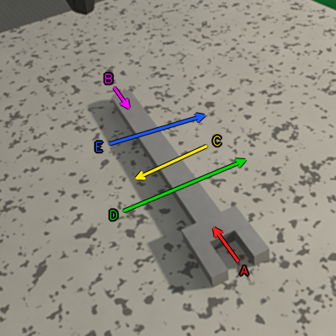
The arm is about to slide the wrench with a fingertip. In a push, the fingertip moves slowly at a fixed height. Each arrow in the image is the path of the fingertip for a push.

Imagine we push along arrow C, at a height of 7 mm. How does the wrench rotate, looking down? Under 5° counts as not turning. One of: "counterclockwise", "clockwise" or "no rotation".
counterclockwise
